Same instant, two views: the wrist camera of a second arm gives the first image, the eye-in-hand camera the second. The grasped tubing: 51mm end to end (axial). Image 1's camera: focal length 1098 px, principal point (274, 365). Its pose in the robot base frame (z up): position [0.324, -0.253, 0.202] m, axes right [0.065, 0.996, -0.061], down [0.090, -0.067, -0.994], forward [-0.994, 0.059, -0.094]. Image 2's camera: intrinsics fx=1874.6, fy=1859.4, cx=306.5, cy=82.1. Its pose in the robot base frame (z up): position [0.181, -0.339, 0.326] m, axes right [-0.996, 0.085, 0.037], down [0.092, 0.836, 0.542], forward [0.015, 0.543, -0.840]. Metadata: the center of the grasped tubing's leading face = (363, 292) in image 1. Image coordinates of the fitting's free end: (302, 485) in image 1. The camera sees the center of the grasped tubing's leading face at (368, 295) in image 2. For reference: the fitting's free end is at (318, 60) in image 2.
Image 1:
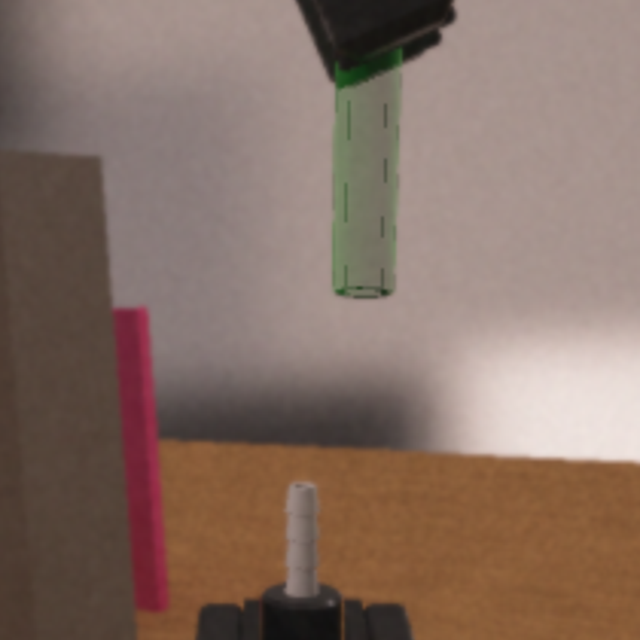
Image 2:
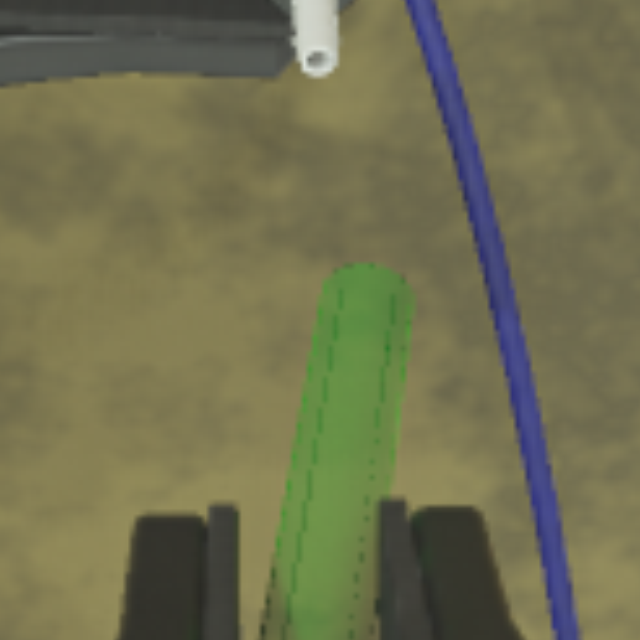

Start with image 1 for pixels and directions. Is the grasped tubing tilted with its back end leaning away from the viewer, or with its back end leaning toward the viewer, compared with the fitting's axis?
Toward
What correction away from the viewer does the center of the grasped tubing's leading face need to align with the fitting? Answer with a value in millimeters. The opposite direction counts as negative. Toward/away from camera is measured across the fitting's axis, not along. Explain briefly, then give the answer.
Image 1: leading end at (363, 292), fitting at (302, 485)
Image 2: leading end at (368, 295), fitting at (318, 60)
Let g be the gap along the axis, d the offset away from image 1's camera, and s the offset to the right in image 1
s ≈ 7.8 mm
In image 1 it looks 25.4 mm out along the axis: 0.98 g + 0.2 d - 0.01 s = 25.4
In image 2 it looks 2.9 mm across the axis (right is positive): 1.0 d - 0.1 s = 2.9
Solving: g = 25.2 mm, d = 3.7 mm
Final answer: -3.7
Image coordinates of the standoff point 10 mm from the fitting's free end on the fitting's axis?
(302, 410)
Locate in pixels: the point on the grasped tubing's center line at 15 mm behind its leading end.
(365, 177)
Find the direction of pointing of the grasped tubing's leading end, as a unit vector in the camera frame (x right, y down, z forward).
[0.00, 0.97, 0.26]
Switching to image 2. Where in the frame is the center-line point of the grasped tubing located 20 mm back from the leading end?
(342, 464)
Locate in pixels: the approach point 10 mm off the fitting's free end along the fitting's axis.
(322, 122)
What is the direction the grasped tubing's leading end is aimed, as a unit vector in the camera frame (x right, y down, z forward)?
[0.13, -0.59, 0.80]
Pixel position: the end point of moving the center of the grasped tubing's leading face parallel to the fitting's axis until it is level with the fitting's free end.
(352, 124)
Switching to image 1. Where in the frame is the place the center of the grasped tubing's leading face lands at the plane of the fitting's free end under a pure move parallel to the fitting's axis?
(361, 480)
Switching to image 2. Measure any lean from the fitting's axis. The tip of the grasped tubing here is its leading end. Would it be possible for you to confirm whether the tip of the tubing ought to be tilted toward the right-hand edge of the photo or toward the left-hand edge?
It ought to be tilted toward the left-hand edge.
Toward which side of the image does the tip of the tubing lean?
Right
